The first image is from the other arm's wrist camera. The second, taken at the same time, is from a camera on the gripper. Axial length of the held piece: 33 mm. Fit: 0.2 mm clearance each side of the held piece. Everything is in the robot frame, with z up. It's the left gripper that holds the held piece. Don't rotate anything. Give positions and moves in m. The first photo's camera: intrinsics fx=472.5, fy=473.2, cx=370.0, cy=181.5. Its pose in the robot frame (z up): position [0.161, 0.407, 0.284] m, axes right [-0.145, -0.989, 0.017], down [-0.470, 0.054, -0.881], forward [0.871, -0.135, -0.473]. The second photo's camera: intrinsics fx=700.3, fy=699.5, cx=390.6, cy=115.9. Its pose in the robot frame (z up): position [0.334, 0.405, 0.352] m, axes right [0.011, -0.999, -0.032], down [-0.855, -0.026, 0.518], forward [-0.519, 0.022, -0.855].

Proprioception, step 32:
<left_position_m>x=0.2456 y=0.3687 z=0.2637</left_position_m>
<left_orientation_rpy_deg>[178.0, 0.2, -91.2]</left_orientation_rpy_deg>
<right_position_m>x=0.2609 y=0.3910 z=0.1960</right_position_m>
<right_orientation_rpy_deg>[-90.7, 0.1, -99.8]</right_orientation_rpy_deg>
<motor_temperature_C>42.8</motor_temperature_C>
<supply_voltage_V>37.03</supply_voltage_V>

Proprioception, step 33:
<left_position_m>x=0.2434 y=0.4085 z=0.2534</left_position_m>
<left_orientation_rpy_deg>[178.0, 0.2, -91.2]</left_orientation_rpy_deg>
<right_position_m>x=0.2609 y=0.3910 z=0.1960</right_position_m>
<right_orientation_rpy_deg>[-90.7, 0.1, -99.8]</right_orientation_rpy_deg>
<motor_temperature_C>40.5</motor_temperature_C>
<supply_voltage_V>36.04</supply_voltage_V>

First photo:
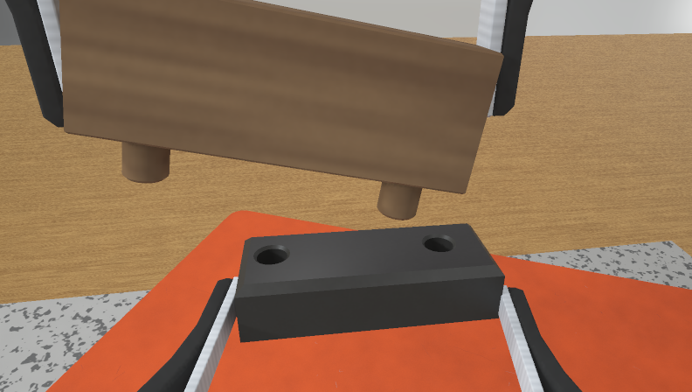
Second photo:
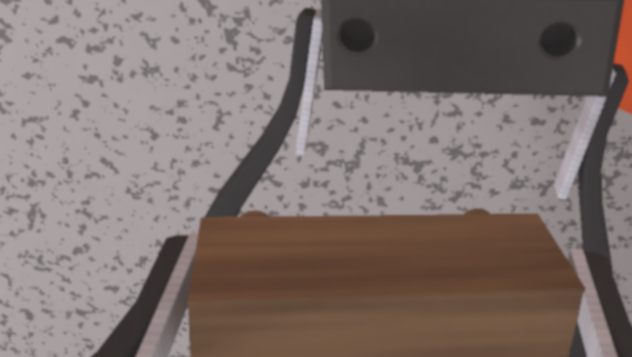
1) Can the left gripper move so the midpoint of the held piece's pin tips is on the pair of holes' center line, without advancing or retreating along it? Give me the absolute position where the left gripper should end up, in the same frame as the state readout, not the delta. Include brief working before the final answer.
Now at x=0.2434 y=0.4085 z=0.2534
Move by x=0.0291 y=-0.0189 z=-0.0021
x: 0.2434 + 0.0291 = 0.2725
y: 0.4085 - 0.0189 = 0.3896
z: 0.2534 - 0.0021 = 0.2513
So: x=0.2725 y=0.3896 z=0.2513
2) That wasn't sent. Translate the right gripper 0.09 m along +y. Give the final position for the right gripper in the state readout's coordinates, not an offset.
x=0.2609 y=0.4810 z=0.1960
